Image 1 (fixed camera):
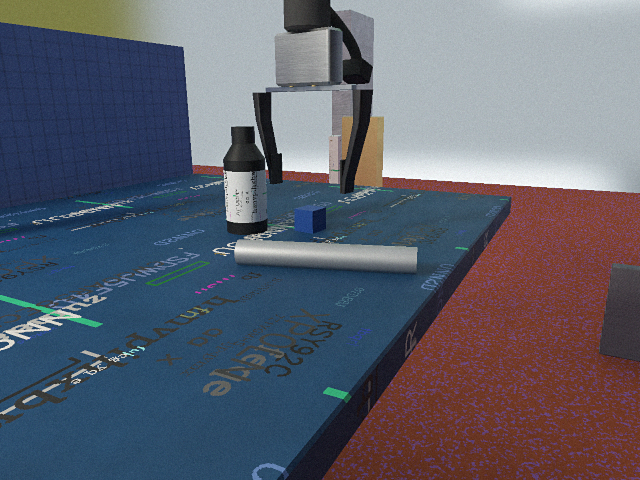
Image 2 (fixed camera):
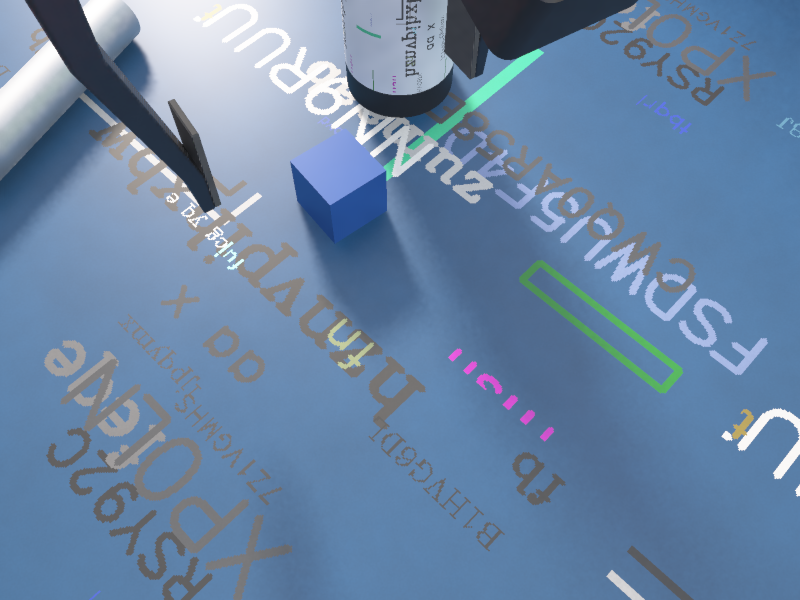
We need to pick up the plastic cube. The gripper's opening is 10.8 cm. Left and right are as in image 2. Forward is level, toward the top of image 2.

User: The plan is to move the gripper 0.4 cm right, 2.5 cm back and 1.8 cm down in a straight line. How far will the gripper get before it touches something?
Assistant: All the way
